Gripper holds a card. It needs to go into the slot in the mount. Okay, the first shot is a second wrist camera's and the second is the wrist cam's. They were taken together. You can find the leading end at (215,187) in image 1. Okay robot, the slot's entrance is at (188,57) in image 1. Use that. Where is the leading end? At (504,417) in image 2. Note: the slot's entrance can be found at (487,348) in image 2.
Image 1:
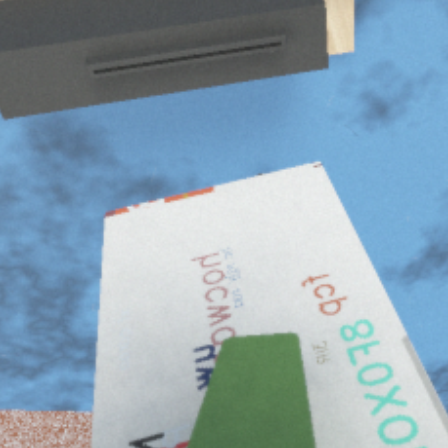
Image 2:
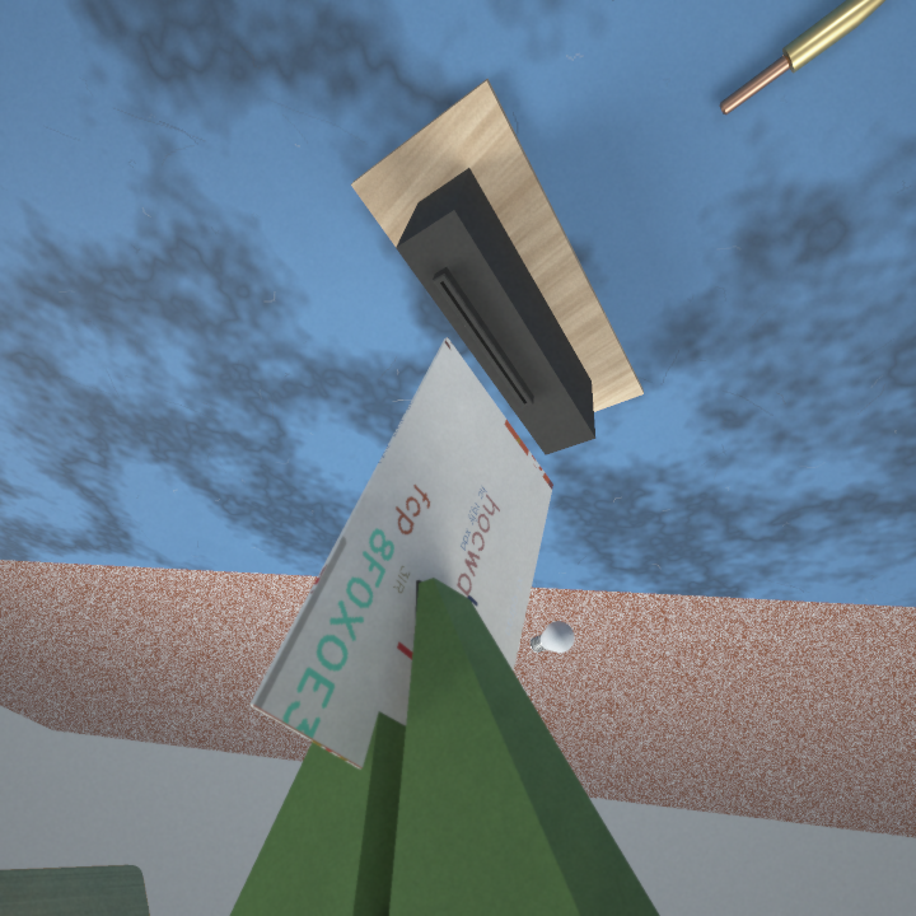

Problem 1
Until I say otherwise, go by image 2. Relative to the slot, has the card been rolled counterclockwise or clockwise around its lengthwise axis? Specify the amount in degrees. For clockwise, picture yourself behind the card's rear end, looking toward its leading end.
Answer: counterclockwise, 2 deg
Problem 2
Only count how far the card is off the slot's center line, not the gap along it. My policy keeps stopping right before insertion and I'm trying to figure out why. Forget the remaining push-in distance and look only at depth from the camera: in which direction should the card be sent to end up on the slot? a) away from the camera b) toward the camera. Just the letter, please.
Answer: a
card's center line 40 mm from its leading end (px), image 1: (239,300)
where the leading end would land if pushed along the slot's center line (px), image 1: (205,90)
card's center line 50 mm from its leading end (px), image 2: (449,581)
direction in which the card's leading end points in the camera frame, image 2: [0.28, -0.71, 0.65]
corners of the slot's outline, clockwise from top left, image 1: (96,69), (277,42), (278,46), (97,73)
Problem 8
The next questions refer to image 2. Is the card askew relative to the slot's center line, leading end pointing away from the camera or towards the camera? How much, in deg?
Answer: towards, 1 deg
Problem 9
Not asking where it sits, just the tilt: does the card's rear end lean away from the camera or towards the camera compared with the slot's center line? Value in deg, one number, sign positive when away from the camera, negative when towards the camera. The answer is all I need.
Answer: 1
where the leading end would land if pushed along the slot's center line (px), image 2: (514,327)
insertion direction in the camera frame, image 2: [0.13, -0.72, 0.68]
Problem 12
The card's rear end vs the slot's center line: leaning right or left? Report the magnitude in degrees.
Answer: left, 8 deg
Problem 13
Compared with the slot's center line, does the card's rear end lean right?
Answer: no
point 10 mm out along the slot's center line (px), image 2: (484,365)
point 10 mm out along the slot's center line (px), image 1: (189,76)
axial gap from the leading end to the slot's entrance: 44 mm
